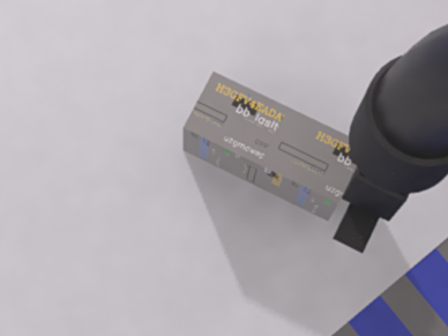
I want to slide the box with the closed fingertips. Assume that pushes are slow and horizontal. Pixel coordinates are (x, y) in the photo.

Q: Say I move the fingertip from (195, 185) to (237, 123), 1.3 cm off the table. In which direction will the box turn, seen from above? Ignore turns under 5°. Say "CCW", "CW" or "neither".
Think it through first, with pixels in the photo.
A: In the photo, it goes mostly up.
The center of mass is at (271, 147). Projected to the push's height, it's at (270, 153).
The push's line passes left of the center of mass.
Pushing up, left of the center of mass, turns it clockwise.
Answer: CW
